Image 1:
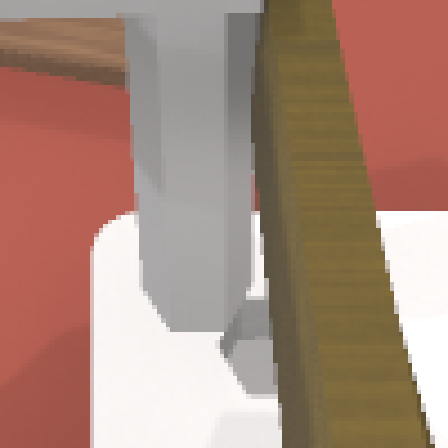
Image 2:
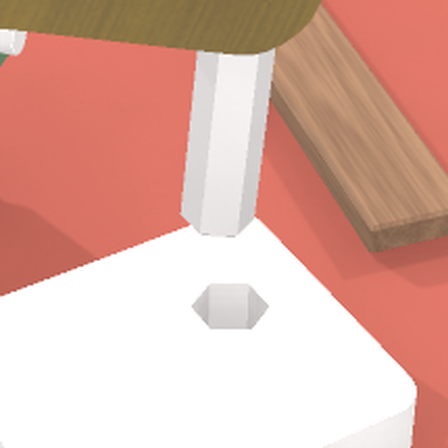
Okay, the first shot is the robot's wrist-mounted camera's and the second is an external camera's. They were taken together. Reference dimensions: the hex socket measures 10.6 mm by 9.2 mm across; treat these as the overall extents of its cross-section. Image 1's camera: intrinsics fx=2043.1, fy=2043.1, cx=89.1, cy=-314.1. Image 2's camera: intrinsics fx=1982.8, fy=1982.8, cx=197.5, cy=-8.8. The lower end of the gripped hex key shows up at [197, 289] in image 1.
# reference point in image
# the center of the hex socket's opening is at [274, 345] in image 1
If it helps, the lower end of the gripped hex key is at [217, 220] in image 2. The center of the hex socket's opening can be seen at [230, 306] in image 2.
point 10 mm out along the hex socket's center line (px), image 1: [280, 308]
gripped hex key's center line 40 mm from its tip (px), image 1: [191, 48]
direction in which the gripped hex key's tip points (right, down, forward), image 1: [0.05, 0.68, 0.74]
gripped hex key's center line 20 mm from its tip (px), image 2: [231, 93]
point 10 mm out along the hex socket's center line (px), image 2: [231, 249]
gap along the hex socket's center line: 8.7 mm
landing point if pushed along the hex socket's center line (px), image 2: [215, 269]
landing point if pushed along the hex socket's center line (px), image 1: [194, 322]
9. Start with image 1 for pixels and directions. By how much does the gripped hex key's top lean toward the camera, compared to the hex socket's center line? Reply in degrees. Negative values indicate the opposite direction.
-6
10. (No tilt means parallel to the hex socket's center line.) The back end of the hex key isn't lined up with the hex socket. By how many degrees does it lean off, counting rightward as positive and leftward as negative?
-3°
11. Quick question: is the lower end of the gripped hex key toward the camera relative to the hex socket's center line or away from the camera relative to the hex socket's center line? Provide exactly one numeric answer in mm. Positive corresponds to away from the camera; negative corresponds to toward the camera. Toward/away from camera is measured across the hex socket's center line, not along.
1.0
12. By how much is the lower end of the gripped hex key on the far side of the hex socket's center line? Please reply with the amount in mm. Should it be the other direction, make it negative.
1.0
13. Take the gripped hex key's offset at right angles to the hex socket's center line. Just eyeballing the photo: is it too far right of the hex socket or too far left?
It's too far left.
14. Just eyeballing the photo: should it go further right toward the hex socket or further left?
It should go further right.
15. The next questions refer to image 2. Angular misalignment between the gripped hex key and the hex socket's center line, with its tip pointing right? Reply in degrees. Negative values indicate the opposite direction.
-4
